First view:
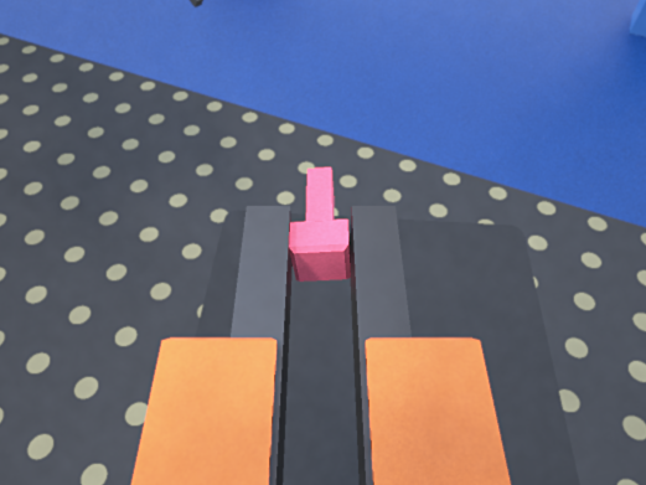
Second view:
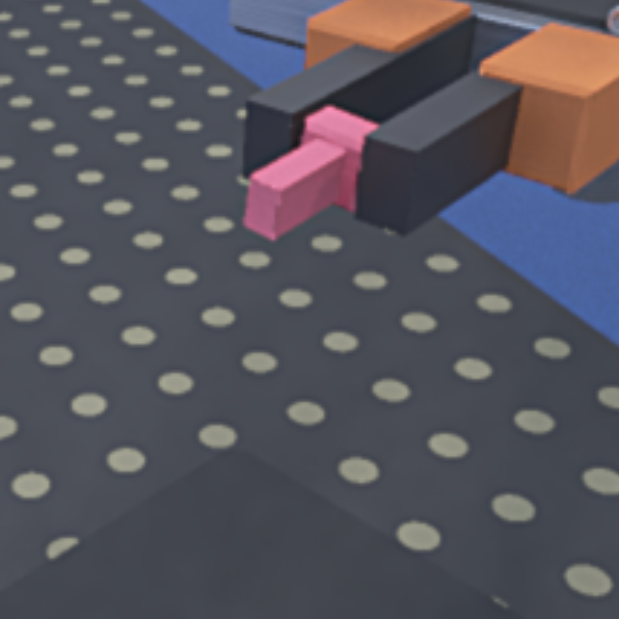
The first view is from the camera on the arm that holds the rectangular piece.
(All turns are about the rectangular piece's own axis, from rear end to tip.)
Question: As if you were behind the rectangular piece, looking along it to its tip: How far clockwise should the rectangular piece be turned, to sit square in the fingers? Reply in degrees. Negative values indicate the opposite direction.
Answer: 5
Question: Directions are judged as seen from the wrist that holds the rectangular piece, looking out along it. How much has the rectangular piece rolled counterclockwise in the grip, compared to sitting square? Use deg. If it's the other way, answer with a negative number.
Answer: 5
